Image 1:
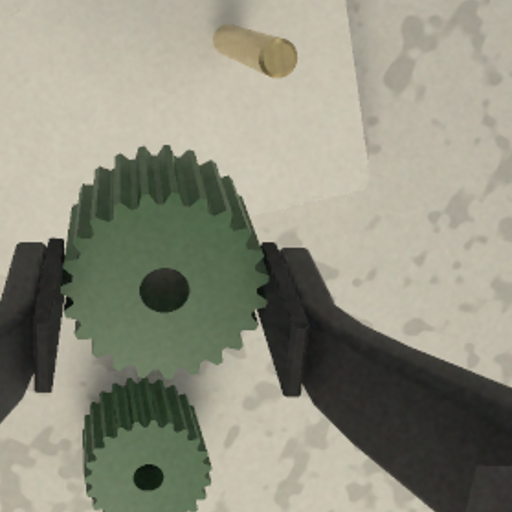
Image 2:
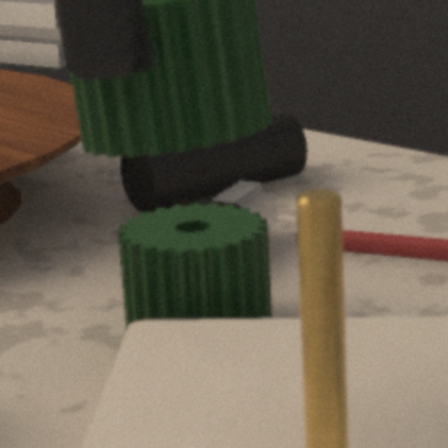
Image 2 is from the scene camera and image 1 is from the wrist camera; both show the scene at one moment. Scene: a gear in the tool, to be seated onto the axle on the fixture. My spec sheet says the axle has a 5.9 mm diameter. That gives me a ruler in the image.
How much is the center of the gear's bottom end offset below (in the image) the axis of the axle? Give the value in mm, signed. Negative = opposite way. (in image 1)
26
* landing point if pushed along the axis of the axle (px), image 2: (178, 148)
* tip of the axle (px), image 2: (318, 194)
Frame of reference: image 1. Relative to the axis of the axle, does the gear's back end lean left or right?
left
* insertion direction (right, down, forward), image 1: [-0.07, -0.29, 0.96]
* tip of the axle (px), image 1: (279, 58)
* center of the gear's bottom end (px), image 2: (177, 135)
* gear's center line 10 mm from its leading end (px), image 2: (166, 66)
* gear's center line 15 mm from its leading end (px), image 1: (162, 273)
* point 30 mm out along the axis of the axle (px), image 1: (343, 82)
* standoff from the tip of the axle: 2 mm
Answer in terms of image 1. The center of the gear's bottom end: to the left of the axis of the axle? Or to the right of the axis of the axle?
left
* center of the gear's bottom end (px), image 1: (158, 230)
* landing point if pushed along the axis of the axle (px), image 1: (157, 226)
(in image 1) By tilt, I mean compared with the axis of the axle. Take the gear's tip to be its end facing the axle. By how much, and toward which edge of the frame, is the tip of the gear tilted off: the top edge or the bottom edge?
6° toward the top edge
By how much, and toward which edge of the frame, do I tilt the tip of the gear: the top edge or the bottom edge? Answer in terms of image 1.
6° toward the bottom edge
